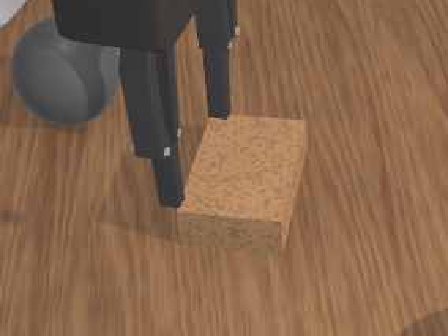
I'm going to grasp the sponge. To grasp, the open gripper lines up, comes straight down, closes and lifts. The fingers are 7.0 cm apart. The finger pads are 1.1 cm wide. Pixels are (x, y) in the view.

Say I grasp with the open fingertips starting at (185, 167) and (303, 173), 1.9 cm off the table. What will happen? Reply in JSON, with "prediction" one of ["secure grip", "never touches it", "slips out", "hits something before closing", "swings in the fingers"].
{"prediction": "secure grip"}
